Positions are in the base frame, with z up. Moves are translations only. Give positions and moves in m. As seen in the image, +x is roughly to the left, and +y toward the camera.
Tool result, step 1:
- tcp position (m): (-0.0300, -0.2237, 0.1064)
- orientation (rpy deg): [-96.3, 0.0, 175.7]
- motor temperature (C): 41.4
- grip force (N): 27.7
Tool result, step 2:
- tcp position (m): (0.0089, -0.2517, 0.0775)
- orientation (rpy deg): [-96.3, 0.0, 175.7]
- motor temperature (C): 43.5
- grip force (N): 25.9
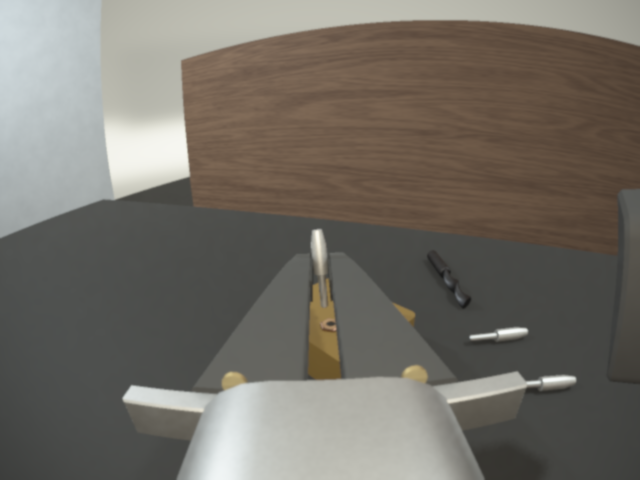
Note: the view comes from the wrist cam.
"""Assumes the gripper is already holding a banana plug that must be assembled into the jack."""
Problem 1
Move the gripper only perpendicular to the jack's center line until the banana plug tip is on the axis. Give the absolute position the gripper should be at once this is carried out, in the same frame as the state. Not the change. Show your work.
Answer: Now at (0.0089, -0.2517, 0.0775)
Move by (-0.0020, 0.0081, 0.0000)
x: 0.0089 - 0.0020 = 0.0069
y: -0.2517 + 0.0081 = -0.2436
z: 0.0775 + 0.0000 = 0.0775
=> (0.0069, -0.2436, 0.0775)
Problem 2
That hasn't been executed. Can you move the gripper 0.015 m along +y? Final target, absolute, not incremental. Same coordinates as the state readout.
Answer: (0.0089, -0.2367, 0.0775)
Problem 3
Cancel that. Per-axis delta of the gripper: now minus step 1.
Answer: (0.0389, -0.0280, -0.0289)
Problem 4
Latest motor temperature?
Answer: 43.5 C
